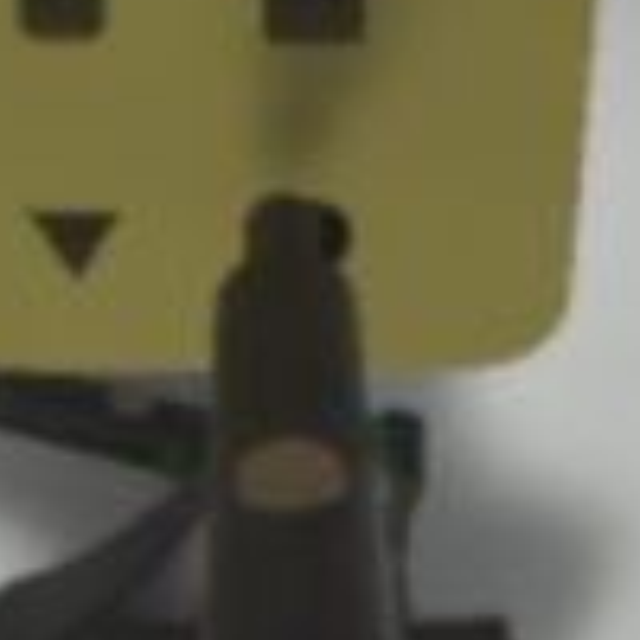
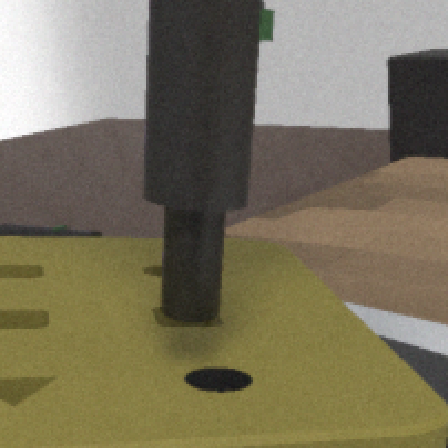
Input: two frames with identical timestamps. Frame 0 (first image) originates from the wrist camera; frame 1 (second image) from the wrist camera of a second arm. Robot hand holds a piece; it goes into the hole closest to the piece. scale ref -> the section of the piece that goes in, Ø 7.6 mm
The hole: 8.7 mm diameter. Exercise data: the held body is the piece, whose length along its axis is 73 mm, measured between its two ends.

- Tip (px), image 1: [282, 224]
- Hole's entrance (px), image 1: [311, 236]
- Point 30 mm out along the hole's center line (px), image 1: [318, 406]
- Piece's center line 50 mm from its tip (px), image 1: [297, 586]
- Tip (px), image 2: [190, 312]
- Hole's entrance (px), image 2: [218, 379]
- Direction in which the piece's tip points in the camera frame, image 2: [-0.11, 0.93, 0.35]
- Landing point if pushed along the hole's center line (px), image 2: [188, 364]
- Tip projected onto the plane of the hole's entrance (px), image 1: [282, 189]
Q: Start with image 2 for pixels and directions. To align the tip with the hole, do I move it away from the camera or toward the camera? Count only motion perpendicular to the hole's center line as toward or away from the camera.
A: Toward
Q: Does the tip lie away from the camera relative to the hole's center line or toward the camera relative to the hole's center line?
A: Away
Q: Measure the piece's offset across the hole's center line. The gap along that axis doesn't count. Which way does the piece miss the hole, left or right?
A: left
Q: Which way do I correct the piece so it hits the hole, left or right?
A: right
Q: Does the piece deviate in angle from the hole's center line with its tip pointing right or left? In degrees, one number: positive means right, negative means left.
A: -1
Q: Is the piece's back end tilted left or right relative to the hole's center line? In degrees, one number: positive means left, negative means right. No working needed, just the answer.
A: -1
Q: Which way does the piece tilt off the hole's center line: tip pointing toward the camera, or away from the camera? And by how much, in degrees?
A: Away, 2°
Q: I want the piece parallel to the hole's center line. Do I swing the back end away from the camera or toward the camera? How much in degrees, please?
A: Away, 2°
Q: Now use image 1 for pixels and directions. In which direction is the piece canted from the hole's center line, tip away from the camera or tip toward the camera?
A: Toward
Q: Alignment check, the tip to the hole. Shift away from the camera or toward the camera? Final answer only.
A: Away
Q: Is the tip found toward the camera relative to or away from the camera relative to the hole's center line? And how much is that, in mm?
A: Toward, 5.6 mm
